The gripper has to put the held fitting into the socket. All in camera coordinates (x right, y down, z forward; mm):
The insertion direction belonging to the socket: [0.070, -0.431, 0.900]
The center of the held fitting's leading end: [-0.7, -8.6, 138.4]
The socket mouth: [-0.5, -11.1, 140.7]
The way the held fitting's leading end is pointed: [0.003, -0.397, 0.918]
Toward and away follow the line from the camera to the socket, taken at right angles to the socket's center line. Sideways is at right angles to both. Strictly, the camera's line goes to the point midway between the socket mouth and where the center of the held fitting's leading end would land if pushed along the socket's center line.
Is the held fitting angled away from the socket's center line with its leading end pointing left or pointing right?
Left
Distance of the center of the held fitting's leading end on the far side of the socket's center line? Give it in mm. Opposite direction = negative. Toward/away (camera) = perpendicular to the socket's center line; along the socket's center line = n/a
1
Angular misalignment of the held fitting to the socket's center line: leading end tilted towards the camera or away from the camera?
Away
